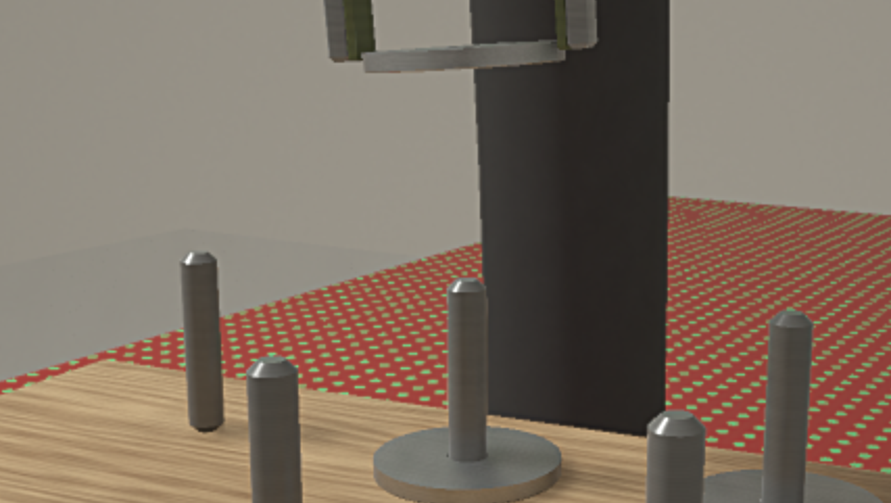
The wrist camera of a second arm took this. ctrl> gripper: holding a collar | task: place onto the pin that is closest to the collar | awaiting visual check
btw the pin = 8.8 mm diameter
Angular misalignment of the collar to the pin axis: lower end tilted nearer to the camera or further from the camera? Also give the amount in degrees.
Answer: 1 degree nearer
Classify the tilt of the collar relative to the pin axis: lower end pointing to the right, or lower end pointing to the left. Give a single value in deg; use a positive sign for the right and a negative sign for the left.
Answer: 4
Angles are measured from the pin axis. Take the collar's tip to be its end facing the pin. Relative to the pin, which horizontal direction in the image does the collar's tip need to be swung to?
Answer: Left
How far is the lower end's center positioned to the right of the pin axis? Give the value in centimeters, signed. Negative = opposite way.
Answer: -0.01
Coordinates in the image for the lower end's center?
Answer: (465, 65)
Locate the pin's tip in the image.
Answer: (466, 279)
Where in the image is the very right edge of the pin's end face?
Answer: (477, 279)
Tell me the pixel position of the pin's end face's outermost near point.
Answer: (466, 281)
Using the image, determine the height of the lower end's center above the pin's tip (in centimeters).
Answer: 4.64
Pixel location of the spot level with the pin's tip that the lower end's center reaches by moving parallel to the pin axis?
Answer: (466, 279)
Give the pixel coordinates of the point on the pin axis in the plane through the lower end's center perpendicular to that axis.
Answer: (465, 65)
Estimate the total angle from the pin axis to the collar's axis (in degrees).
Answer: 4
